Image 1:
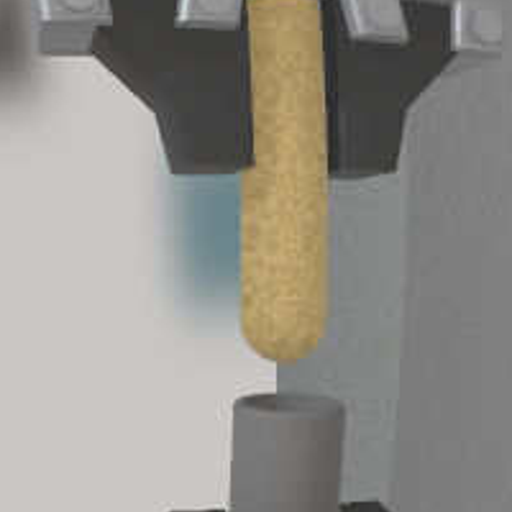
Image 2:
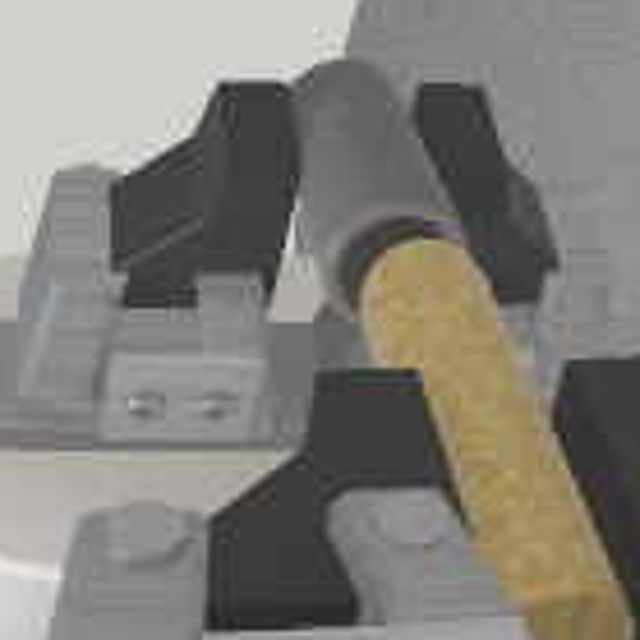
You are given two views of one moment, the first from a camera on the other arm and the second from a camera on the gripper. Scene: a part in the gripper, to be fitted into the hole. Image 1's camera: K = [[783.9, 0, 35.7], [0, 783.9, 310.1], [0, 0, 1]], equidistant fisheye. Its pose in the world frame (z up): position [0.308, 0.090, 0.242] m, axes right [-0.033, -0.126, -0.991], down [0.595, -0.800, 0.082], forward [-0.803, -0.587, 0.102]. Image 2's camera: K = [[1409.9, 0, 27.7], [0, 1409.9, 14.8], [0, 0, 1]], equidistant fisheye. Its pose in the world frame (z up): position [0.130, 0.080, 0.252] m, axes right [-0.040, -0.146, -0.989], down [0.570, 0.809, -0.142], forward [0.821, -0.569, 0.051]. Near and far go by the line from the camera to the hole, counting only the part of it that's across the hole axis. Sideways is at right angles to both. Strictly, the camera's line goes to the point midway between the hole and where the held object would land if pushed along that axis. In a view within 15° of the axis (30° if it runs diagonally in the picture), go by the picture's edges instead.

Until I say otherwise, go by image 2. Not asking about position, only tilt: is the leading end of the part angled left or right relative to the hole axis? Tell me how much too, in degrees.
0°
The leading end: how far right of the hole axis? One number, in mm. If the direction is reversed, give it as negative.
1.1
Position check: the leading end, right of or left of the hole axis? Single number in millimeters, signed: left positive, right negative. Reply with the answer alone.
-1.1
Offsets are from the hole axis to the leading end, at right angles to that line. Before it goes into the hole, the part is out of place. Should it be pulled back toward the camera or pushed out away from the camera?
Pushed out
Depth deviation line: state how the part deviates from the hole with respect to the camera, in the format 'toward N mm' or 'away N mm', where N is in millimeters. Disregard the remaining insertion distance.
toward 2.8 mm
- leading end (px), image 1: (282, 361)
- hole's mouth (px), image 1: (289, 402)
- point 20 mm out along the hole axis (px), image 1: (293, 233)
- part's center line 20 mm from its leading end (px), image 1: (284, 196)
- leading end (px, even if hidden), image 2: (411, 269)
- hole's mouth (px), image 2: (397, 269)
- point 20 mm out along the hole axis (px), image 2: (448, 409)
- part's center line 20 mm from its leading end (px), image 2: (466, 415)
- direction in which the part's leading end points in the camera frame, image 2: [0.02, -0.39, 0.92]
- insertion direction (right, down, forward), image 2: [0.02, -0.39, 0.92]
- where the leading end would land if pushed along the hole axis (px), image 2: (400, 241)
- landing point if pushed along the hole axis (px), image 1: (280, 397)
